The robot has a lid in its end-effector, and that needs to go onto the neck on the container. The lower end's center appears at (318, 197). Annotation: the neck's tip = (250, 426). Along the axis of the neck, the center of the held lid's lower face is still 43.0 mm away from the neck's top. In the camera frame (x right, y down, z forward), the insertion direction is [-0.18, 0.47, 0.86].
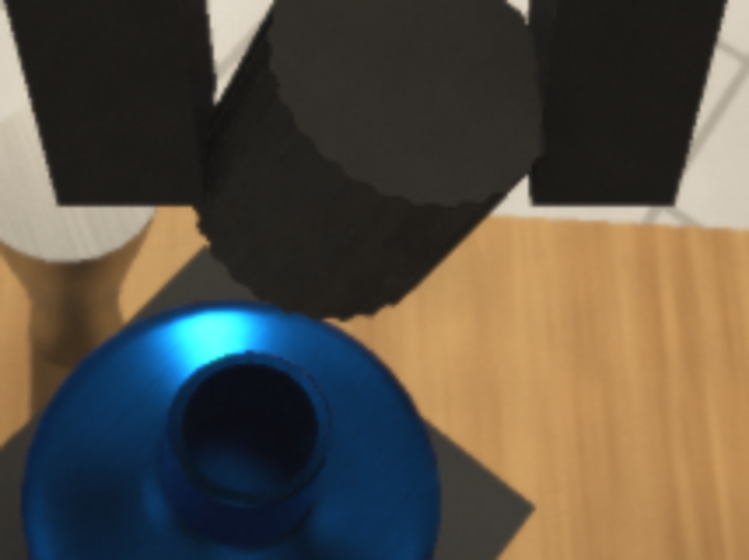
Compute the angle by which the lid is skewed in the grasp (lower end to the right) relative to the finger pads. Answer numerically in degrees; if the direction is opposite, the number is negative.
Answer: -21
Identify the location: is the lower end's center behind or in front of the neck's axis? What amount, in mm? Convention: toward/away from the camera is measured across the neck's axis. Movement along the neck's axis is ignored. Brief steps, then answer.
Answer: Lower end at (318, 197), neck at (250, 426)
Gap along the axis ≈ 43.0 mm
Pushed straight on, it lands at (279, 358)
Its miss has a component of 72.4 px away from the viewer
Scale that way ≈ 7.49 px/mm
Offset = 72.4 / 7.49 = 9.7 mm
Answer: behind, 9.7 mm
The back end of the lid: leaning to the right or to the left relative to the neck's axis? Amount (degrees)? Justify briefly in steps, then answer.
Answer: Lower end at (318, 197)
20 mm back along its center line: (389, 102)
If it were straight, that would be at (344, 92)
The difference has a component of 46.7 px to the right
At about 10.99 px/mm, that's 46.7 / 10.99 = 4.2 mm
Its back end leans asin(4.2 / 20) = 12° that way, so its lower end points to the left
Answer: right, 12°
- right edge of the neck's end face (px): (328, 443)
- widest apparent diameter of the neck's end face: 159 px
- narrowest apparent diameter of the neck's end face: 150 px
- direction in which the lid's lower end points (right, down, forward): [-0.39, 0.43, 0.81]
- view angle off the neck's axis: 20°
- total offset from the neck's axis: 9.8 mm
